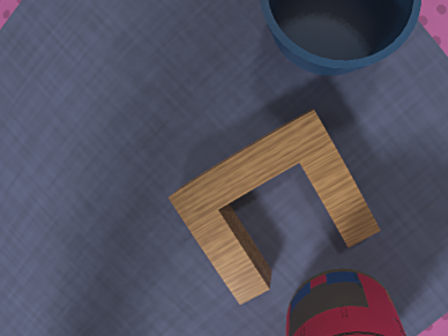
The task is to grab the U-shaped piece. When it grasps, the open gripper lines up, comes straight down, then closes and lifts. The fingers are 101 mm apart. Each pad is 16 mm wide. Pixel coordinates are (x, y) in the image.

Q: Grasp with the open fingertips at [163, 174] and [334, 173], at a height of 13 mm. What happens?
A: A finger hits the U-shaped piece on the way in.
